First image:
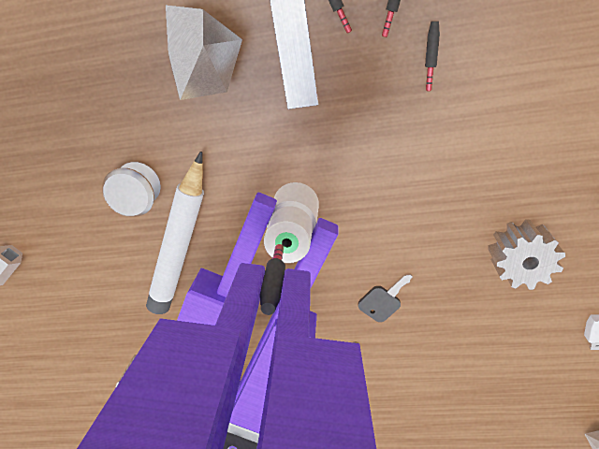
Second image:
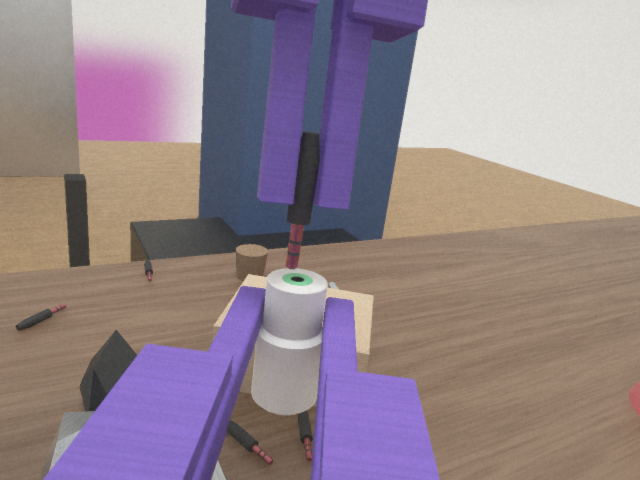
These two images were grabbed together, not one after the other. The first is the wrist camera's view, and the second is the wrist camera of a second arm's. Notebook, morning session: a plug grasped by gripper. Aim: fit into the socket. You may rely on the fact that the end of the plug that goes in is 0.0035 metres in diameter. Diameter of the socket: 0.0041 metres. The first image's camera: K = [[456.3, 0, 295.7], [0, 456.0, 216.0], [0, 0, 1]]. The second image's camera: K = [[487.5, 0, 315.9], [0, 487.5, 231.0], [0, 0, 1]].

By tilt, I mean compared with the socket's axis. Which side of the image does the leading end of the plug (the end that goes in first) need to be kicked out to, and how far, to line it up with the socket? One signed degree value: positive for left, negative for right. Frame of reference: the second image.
-2°
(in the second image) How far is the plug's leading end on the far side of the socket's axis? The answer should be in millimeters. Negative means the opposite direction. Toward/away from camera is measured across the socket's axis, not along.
-0.9
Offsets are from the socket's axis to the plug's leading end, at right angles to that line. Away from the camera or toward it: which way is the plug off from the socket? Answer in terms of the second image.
toward
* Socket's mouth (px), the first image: (286, 242)
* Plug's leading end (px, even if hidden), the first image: (279, 247)
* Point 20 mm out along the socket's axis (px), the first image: (280, 269)
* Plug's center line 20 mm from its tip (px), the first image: (274, 275)
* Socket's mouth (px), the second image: (297, 279)
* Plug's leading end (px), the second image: (291, 267)
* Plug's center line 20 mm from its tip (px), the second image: (301, 200)
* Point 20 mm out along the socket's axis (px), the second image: (305, 213)
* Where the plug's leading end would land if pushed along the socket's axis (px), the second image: (290, 279)
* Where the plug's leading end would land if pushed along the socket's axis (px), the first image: (280, 242)
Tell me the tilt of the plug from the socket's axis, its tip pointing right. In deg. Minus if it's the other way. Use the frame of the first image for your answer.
-2
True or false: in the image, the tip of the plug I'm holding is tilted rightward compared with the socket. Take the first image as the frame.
False
